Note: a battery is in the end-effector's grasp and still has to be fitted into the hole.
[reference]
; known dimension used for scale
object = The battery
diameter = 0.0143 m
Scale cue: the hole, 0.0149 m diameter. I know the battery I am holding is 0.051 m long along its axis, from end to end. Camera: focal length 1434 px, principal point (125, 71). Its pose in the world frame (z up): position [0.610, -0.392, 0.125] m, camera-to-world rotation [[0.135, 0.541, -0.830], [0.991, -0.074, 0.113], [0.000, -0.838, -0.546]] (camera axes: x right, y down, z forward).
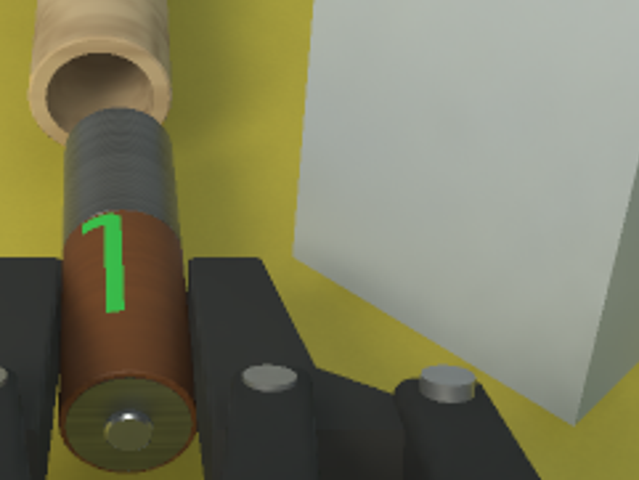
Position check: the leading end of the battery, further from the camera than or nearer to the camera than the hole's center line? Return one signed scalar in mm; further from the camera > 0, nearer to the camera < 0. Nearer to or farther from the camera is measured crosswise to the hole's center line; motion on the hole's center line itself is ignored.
+1.2

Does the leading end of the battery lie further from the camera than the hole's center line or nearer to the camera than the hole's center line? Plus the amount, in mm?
further, 1.2 mm

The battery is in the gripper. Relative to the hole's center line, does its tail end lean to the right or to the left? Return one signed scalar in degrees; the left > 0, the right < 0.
-1

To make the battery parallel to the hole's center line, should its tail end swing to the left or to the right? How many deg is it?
left, 1°

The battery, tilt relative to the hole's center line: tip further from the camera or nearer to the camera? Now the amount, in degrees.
further, 2°

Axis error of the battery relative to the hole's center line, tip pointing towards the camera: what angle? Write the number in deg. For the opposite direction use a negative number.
-2

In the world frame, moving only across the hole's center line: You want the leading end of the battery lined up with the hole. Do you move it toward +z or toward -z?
+z

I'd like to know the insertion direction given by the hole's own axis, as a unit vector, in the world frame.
[-0.99, 0.14, 0.00]

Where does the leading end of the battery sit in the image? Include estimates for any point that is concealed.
(118, 151)

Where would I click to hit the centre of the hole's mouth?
(100, 98)

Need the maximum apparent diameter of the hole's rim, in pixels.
108 px

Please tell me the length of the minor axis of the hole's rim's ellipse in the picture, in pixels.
89 px

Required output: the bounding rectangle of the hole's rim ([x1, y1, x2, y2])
[46, 53, 153, 142]

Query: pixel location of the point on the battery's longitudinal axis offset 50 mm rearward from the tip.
(128, 425)

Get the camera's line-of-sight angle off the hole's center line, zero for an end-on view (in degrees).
34°

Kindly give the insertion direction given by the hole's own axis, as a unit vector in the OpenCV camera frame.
[0.00, -0.55, 0.84]

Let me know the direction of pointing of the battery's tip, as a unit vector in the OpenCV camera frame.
[-0.02, -0.51, 0.86]

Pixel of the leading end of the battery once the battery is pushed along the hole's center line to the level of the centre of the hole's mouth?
(118, 106)

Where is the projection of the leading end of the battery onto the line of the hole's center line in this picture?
(98, 143)
